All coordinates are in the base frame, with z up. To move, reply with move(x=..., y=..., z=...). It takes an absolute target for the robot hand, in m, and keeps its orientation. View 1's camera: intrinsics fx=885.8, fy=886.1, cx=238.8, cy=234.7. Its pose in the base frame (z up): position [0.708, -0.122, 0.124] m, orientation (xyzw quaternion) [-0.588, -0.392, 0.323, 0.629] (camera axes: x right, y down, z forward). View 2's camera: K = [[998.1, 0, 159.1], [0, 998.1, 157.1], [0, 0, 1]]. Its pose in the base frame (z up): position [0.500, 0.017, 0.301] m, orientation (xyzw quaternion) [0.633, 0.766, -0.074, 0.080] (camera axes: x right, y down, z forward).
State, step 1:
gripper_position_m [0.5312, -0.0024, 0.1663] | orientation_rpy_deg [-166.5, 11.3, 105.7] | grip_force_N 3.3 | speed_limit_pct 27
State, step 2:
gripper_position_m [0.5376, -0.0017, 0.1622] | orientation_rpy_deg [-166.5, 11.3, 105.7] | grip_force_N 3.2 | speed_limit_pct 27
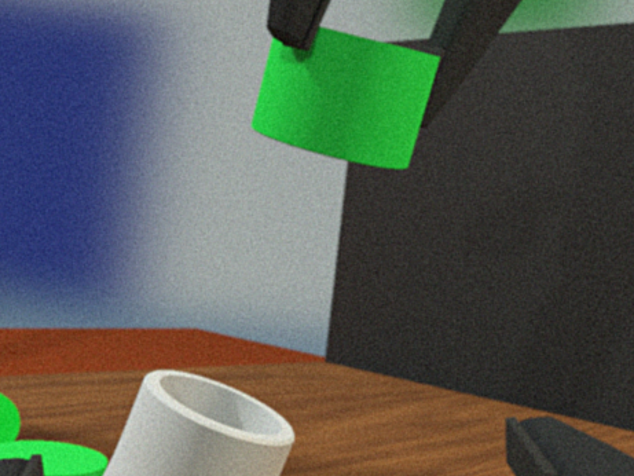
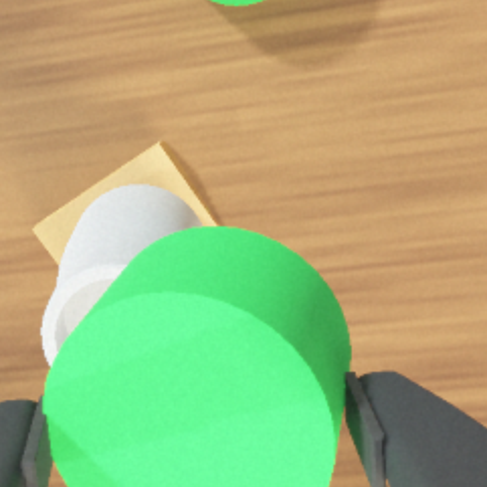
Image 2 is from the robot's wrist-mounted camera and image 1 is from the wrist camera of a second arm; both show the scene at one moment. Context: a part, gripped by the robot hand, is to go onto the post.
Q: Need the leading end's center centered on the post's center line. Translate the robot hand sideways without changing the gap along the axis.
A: move(x=0.5651, y=-0.0207, z=0.1603)
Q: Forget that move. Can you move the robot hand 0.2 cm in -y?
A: move(x=0.5376, y=-0.0037, z=0.1622)
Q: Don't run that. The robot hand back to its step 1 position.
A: move(x=0.5312, y=-0.0024, z=0.1663)
